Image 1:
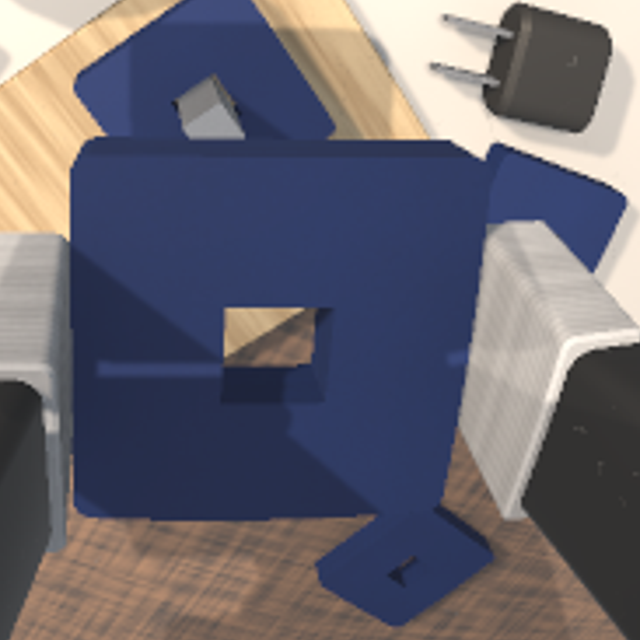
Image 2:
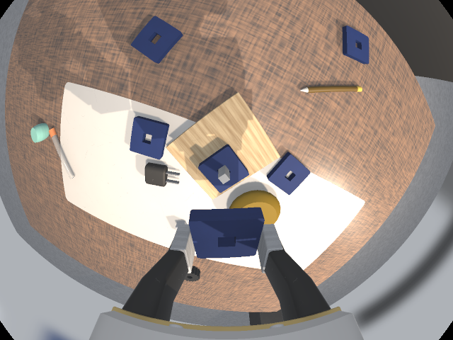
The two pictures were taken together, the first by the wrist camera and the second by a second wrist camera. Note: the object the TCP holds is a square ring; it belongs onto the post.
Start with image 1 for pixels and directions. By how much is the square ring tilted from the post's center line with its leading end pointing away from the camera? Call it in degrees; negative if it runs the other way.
6
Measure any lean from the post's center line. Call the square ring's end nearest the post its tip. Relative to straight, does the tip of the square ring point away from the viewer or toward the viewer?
away
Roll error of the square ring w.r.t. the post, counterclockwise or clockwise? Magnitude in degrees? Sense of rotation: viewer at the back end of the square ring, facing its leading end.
clockwise, 36°
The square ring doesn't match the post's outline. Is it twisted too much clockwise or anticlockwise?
clockwise
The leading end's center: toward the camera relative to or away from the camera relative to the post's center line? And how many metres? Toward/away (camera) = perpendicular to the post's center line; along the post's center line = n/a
0.000 m
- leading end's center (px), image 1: (266, 321)
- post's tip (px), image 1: (214, 133)
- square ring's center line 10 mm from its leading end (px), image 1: (276, 356)
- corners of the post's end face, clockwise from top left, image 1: (182, 128), (220, 102), (245, 138), (208, 163)
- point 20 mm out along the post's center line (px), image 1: (223, 164)
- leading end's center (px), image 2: (225, 230)
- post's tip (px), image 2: (224, 178)
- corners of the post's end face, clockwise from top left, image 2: (218, 178), (225, 173), (230, 179), (223, 184)
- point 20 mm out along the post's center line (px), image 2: (224, 188)
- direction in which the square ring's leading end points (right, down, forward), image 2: [-0.06, -0.53, 0.85]
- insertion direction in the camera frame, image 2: [-0.03, -0.43, 0.90]
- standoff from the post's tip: 0.079 m
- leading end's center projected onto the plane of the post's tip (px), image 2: (224, 178)
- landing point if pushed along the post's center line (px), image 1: (213, 134)
